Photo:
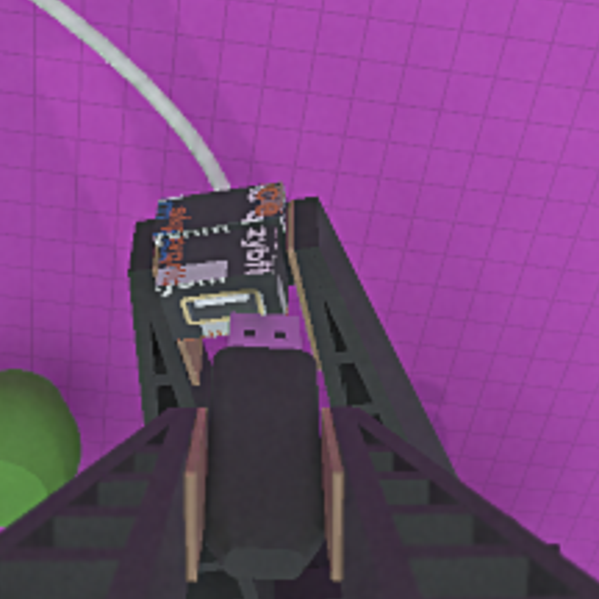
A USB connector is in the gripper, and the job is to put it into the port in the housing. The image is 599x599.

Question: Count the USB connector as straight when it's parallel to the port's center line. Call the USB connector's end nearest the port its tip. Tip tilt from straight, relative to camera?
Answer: 3° away from the camera.
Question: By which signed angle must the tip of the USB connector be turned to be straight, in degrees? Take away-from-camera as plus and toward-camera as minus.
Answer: -3°
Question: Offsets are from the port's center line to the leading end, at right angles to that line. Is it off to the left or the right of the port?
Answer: right
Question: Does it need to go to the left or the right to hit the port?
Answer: left
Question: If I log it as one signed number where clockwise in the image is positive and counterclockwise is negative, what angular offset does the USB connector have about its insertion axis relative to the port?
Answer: 15°
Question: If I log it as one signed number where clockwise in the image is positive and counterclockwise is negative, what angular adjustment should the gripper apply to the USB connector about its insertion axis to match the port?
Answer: -15°
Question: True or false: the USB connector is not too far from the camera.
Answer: True
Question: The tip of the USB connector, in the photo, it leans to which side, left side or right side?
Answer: left
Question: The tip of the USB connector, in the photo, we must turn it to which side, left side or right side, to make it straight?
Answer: right
